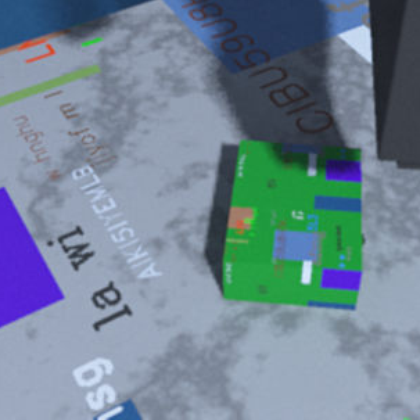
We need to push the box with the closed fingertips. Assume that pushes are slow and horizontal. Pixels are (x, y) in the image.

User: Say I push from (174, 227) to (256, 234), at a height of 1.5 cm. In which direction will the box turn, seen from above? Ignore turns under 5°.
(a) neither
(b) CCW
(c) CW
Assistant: b
